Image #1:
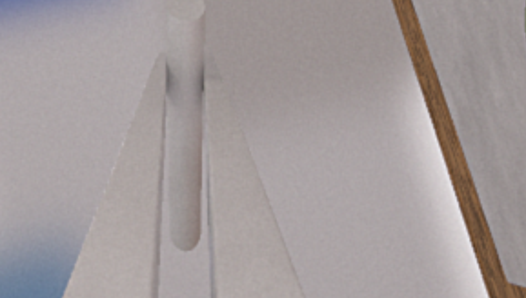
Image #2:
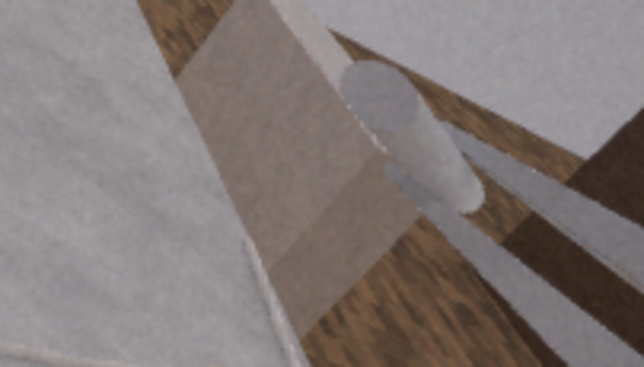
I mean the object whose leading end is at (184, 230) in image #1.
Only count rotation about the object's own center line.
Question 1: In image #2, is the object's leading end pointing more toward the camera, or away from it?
toward
